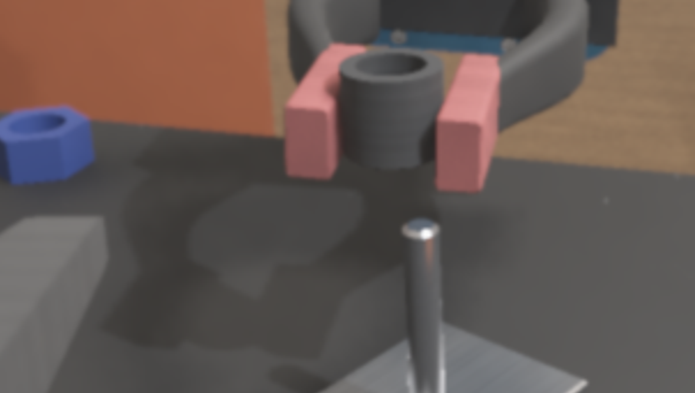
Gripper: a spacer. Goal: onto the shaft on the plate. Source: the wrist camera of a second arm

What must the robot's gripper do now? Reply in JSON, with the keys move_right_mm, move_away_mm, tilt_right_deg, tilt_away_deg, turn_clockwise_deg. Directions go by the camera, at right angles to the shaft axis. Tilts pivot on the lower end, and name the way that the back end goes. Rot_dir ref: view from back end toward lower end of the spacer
{"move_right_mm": 5.4, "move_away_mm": -15.3, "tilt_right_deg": -1, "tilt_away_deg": 0, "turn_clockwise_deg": 0}
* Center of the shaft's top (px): (420, 225)
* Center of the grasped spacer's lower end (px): (393, 149)
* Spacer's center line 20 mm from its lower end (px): (391, 69)
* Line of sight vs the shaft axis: 64 deg
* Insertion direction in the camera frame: [0.02, 0.95, 0.32]
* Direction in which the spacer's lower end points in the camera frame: [0.01, 0.95, 0.32]
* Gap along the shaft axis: 12.8 mm
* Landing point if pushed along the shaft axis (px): (396, 198)
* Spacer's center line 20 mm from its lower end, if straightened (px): (390, 69)
